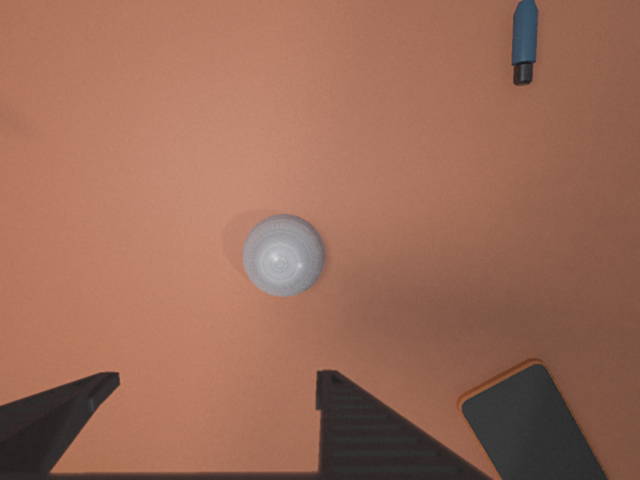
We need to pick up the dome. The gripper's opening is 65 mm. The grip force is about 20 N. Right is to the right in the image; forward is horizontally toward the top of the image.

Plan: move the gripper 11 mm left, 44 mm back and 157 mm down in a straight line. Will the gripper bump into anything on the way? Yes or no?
No
